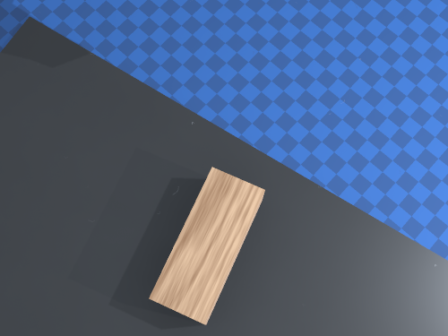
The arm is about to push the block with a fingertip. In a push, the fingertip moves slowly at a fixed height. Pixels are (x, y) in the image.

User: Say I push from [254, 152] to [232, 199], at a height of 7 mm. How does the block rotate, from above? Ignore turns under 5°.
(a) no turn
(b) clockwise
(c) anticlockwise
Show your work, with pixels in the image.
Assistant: In the image, it goes mostly down.
The center of mass is at [209, 246].
The push's line passes through the center of mass.
Pushing down, through the center of mass, slides it with almost no turn.
Answer: a
